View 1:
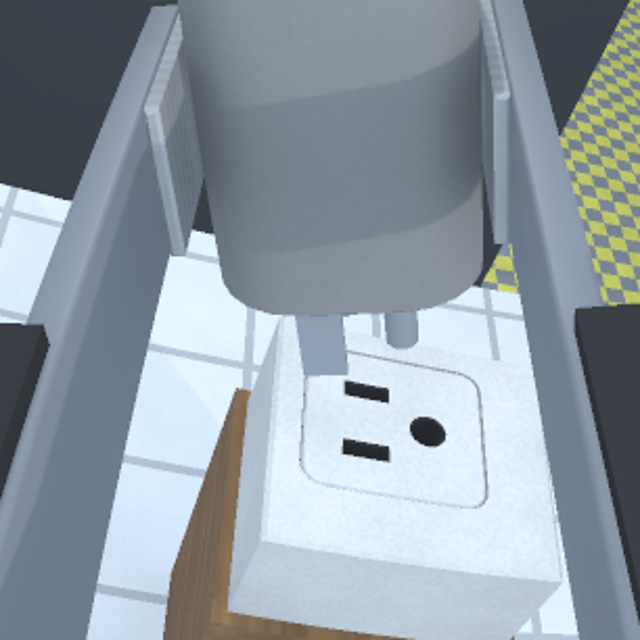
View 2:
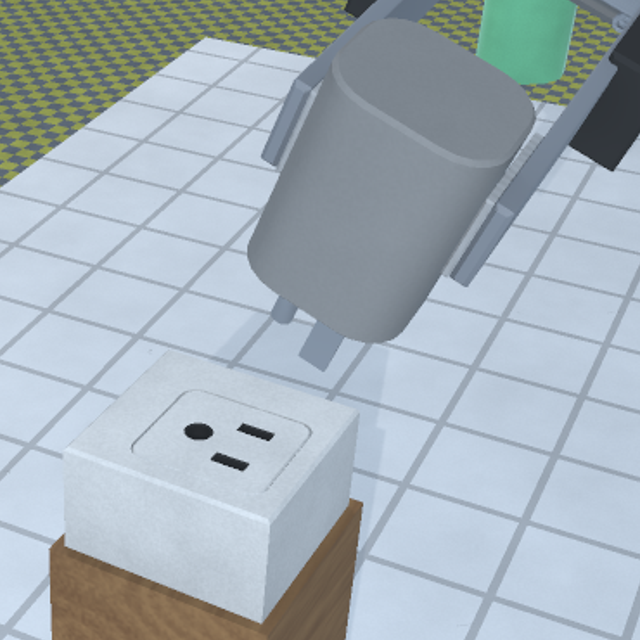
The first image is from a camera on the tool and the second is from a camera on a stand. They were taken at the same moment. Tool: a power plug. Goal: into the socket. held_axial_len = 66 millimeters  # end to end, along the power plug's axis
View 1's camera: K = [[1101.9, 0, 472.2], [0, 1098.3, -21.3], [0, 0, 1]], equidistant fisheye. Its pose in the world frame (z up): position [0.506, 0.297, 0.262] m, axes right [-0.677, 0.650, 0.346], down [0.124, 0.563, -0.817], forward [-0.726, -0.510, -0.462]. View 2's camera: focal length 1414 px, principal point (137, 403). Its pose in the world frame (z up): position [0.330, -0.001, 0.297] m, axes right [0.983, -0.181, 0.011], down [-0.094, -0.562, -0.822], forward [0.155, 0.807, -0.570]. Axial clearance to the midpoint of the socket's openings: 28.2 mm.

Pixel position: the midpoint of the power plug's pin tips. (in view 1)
(362, 342)
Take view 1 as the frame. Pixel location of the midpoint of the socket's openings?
(395, 425)
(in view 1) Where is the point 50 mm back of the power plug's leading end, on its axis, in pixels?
(335, 41)
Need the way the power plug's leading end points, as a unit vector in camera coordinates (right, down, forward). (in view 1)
[0.01, 0.91, 0.41]
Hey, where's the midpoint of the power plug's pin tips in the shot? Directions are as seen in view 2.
(304, 332)
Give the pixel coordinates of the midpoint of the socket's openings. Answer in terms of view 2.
(222, 439)
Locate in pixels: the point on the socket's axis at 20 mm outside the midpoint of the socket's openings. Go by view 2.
(226, 363)
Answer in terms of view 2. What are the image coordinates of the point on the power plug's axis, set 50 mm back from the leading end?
(399, 155)
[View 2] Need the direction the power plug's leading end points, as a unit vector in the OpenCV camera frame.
[-0.26, 0.60, 0.75]
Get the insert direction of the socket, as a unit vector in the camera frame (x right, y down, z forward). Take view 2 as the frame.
[-0.01, 0.82, 0.57]
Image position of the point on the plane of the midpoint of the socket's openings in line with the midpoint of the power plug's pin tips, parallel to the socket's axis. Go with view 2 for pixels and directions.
(294, 441)
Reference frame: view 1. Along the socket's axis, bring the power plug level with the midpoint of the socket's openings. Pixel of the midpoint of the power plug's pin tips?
(314, 445)
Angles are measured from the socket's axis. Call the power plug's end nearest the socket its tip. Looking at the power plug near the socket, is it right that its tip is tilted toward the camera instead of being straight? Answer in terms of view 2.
No
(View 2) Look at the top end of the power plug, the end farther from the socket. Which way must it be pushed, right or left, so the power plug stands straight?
Left
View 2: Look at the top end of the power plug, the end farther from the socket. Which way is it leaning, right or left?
Right
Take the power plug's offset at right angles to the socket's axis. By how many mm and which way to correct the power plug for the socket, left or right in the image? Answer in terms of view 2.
15.8 mm left
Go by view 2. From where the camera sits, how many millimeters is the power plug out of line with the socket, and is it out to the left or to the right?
15.8 mm, to the right
